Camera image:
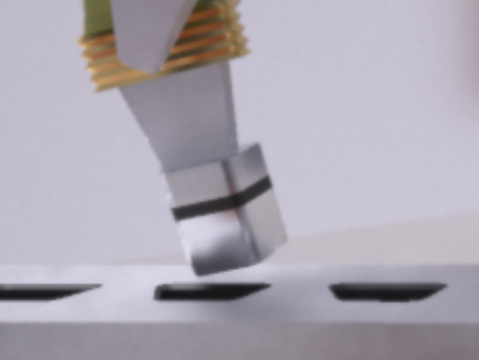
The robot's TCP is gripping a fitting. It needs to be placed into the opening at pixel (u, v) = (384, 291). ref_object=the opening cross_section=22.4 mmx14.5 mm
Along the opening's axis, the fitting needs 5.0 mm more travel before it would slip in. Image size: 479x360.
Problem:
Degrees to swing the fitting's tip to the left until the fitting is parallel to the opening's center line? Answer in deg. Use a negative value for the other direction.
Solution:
12.9
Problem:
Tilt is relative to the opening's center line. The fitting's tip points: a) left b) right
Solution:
b
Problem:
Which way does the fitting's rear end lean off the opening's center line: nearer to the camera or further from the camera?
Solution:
Nearer
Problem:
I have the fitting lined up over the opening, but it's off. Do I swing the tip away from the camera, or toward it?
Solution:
Toward the camera.
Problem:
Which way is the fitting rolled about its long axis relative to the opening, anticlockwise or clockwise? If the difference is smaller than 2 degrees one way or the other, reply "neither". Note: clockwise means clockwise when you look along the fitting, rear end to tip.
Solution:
neither
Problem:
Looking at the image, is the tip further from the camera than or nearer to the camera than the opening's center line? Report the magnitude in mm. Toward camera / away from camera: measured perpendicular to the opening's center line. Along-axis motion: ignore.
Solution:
Further, 13 mm
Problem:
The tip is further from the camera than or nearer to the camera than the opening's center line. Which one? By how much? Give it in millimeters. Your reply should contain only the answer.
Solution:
Further, 13 mm
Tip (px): (234, 260)
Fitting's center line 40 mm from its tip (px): (171, 64)
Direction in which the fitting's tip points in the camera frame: [0.23, 0.90, 0.36]
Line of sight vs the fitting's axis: 75.0 degrees
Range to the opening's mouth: 18.0 cm
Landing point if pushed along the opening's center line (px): (236, 284)
